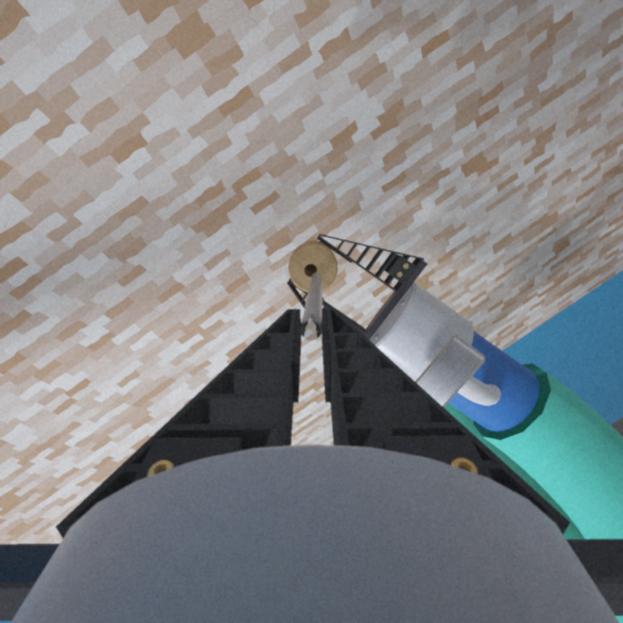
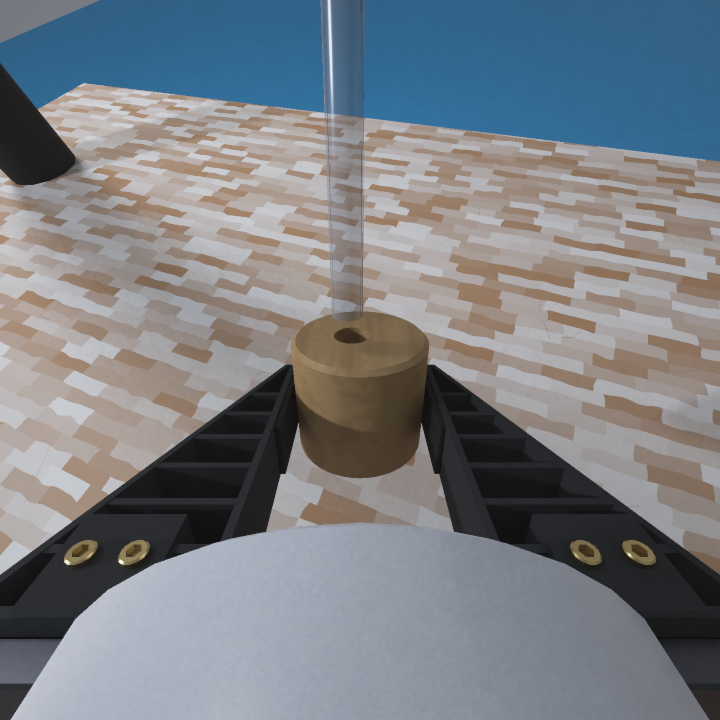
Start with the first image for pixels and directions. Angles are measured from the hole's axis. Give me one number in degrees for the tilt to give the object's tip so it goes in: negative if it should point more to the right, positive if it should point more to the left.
+2°
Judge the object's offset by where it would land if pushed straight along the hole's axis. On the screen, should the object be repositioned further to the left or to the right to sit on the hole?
It should be repositioned further to the left.
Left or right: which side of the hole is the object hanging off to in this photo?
right
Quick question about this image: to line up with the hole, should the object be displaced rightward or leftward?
It should be displaced leftward.
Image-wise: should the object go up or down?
Up
